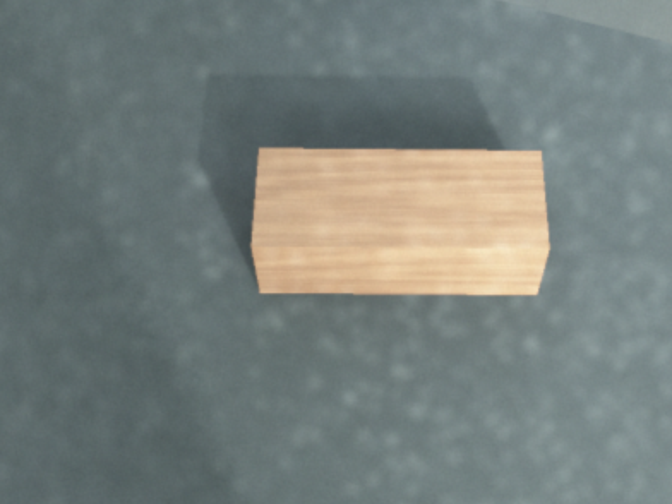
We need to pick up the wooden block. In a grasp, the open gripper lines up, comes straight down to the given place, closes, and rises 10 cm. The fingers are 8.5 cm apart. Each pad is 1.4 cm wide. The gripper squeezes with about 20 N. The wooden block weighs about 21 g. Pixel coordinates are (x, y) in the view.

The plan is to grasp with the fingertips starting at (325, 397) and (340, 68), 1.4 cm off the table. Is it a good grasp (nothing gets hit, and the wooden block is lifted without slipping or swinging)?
Yes
